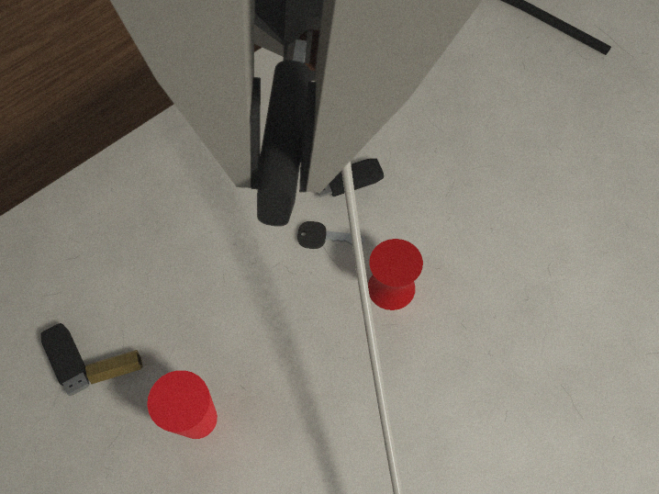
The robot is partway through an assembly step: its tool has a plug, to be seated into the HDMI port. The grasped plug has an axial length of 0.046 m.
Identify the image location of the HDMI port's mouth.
(308, 50)
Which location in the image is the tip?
(296, 60)
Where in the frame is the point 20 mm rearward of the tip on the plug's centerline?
(287, 119)
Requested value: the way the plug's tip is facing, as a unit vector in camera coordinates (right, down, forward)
[0.11, -0.90, 0.41]
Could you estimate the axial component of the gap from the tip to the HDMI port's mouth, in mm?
3.6
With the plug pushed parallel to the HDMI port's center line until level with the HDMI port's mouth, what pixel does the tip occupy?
(296, 49)
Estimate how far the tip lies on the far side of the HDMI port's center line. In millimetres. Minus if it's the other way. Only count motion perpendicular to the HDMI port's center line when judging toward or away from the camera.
-0.1
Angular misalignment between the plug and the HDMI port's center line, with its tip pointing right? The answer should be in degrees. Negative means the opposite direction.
4
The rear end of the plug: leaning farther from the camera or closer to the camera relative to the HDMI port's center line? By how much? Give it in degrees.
4° closer
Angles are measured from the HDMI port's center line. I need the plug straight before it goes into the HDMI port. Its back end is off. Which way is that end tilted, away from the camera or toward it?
Toward the camera.
